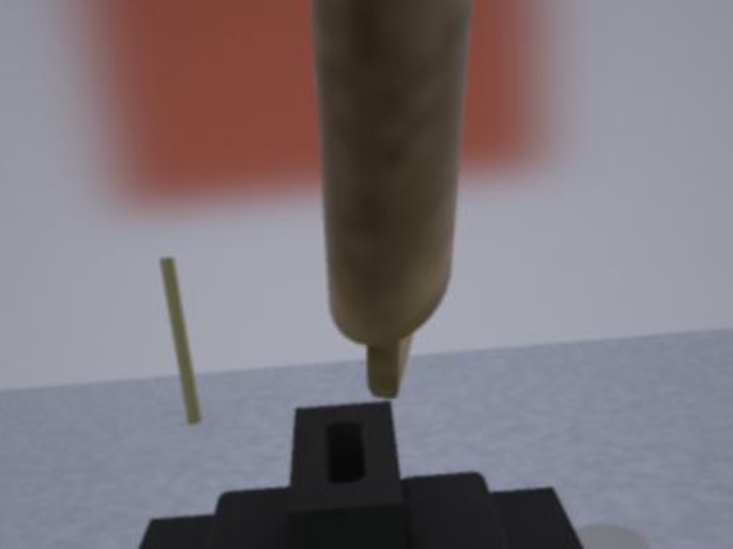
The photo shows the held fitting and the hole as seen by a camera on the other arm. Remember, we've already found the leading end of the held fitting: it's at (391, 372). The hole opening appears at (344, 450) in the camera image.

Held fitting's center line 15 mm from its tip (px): (393, 157)
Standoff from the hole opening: 8 mm
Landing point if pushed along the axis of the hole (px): (396, 466)
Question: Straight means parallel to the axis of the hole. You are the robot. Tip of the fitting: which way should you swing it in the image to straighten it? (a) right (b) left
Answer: a
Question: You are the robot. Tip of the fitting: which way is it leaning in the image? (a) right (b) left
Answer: b
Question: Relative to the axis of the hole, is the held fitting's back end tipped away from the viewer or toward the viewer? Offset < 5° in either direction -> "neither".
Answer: Toward
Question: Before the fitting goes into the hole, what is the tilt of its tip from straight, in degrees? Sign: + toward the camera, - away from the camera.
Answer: -8°
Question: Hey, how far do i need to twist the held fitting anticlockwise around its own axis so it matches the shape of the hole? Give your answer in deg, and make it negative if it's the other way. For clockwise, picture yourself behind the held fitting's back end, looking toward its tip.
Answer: 15
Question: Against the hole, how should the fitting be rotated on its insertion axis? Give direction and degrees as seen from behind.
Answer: Anticlockwise 15°
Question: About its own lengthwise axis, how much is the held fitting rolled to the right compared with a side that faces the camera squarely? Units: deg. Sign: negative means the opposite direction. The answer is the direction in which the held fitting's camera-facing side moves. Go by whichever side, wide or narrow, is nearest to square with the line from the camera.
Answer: -10
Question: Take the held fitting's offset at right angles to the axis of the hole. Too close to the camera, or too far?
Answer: Too close.
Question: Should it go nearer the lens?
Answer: No
